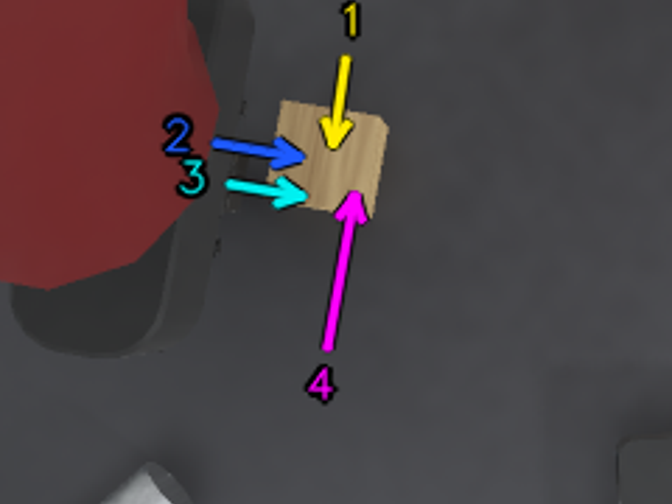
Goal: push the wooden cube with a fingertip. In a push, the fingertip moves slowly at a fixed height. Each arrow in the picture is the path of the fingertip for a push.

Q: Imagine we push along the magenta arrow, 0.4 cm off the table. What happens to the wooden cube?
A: It slides, and turns counterclockwise by about 15° (seen from above).
